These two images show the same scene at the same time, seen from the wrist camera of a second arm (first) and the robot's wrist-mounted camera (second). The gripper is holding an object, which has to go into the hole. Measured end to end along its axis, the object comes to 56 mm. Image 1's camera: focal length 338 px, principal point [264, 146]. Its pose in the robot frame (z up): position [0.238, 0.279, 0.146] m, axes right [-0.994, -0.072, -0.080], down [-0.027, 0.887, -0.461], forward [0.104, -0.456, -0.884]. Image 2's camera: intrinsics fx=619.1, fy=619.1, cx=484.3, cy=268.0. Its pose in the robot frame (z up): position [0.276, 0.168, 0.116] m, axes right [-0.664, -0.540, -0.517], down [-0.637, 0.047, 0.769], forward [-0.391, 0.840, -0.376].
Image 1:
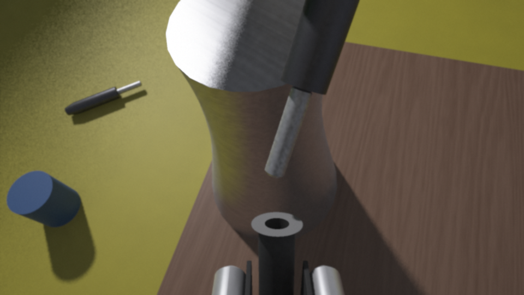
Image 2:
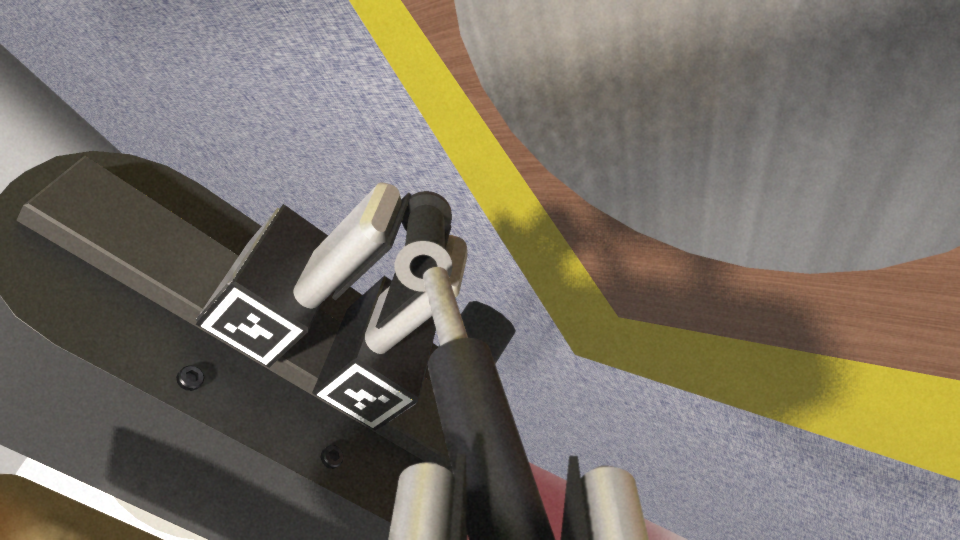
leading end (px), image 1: [273, 174]
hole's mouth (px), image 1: [276, 223]
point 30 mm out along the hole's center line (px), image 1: [278, 63]
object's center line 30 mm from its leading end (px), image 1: [325, 20]
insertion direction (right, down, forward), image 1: [0.00, 0.97, 0.25]
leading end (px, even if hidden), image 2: [434, 273]
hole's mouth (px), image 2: [423, 266]
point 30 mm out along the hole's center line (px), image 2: [416, 376]
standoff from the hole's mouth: 8.6 mm
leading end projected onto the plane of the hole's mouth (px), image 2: [435, 249]
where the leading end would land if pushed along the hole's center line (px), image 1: [273, 214]
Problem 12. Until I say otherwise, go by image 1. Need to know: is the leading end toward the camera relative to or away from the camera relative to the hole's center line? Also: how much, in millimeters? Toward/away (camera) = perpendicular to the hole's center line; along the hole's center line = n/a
away, 3.9 mm
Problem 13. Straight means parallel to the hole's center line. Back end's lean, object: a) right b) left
a
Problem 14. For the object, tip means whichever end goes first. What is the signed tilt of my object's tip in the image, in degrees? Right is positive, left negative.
-17°
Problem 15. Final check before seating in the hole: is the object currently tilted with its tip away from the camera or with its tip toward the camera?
It is tilted with its tip 2° away from the camera.
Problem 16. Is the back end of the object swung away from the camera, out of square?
No
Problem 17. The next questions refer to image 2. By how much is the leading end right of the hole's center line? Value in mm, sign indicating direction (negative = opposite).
1.9
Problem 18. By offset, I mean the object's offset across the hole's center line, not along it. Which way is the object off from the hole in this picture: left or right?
right
